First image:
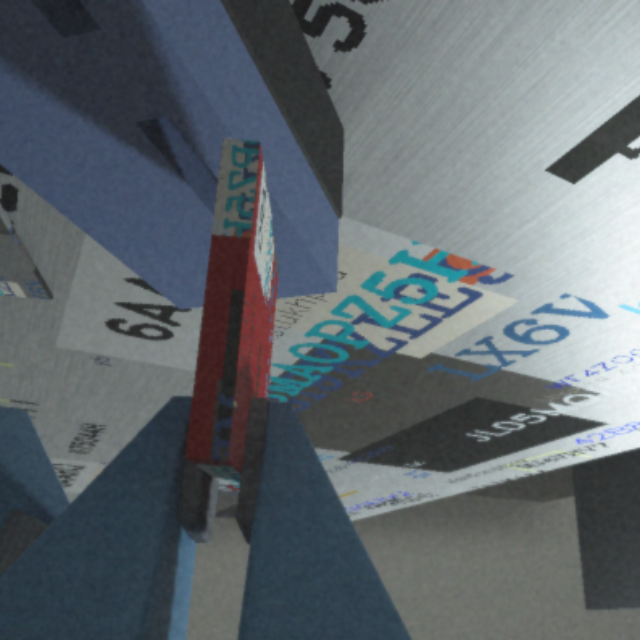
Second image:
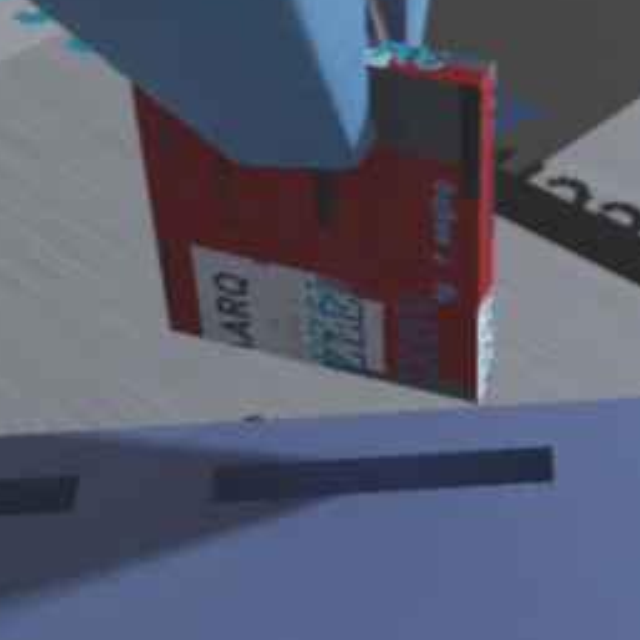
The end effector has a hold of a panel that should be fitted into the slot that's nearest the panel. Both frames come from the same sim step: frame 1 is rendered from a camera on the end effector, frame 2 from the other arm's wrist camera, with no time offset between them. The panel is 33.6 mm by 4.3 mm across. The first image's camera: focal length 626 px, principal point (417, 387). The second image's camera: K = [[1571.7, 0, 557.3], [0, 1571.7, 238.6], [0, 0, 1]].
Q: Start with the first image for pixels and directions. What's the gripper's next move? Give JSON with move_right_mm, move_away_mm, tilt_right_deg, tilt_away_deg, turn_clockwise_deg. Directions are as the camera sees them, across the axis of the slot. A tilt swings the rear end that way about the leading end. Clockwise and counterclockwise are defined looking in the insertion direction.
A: {"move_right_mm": -6.2, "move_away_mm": 9.3, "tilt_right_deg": 1, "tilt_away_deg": -5, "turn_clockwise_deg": -19}
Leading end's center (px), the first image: (256, 212)
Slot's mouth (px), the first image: (214, 197)
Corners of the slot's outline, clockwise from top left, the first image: (134, 122), (169, 116), (273, 251), (247, 255)
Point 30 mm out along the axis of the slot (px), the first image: (196, 374)
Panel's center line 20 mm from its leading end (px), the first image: (243, 343)
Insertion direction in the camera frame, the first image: [-0.02, -0.94, 0.33]
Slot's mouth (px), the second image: (383, 474)
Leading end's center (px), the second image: (329, 354)
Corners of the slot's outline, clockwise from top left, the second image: (215, 466), (551, 445), (554, 481), (208, 503)
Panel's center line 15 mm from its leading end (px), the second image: (321, 242)
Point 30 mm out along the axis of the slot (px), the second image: (350, 236)
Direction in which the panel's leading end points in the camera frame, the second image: [-0.04, 0.77, 0.64]
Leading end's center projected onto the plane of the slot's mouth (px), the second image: (337, 409)
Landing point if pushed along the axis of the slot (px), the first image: (259, 167)
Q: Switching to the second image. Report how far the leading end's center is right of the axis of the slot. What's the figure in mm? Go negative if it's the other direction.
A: -3.6
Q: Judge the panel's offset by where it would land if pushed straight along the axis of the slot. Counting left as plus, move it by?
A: -3.6 mm
